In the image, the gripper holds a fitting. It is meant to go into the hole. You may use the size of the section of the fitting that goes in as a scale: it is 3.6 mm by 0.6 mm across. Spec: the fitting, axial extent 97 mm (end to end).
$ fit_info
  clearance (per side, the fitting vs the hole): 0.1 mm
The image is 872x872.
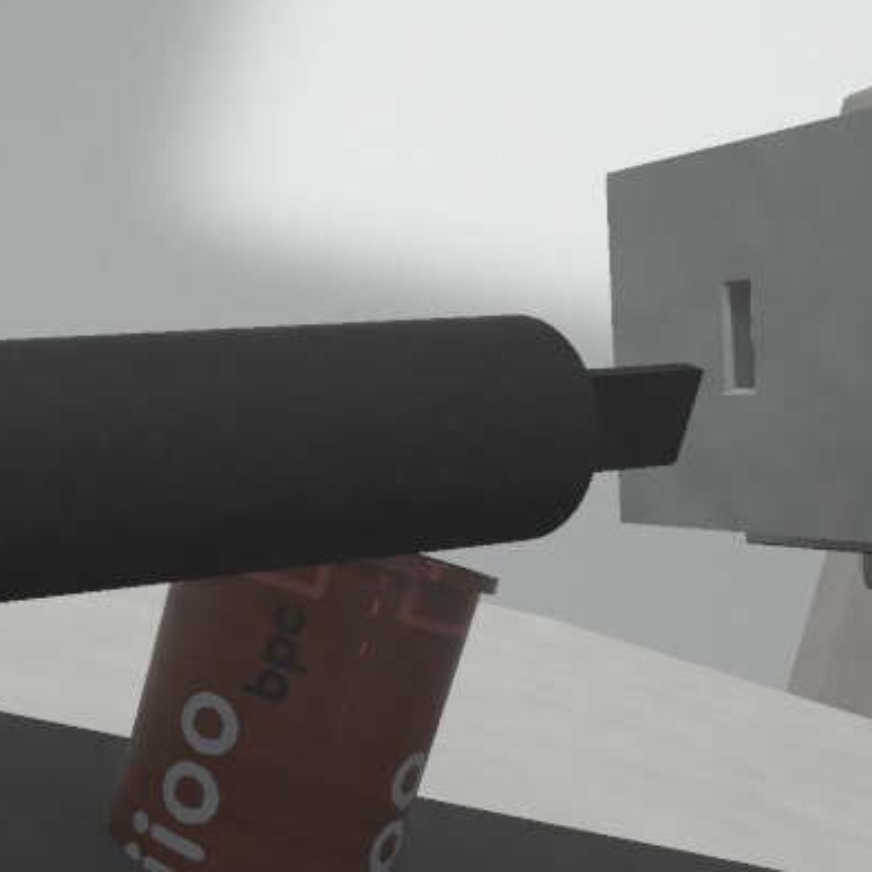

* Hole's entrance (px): (737, 337)
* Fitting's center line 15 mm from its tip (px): (314, 444)
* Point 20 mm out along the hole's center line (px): (264, 346)
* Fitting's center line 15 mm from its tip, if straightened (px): (309, 429)
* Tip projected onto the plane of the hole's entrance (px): (781, 409)

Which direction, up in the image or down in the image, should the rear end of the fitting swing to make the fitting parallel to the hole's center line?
Up

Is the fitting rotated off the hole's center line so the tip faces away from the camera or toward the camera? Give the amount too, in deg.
1 deg away

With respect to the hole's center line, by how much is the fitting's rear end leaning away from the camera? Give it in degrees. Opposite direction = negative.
-1

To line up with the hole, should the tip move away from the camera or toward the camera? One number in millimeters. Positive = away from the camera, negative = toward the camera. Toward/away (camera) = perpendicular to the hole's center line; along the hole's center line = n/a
+2

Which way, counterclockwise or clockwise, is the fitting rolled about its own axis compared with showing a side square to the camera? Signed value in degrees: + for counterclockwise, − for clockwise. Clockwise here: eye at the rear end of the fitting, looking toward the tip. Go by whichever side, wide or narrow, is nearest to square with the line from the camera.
-26

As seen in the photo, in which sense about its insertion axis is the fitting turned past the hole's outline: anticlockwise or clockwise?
clockwise
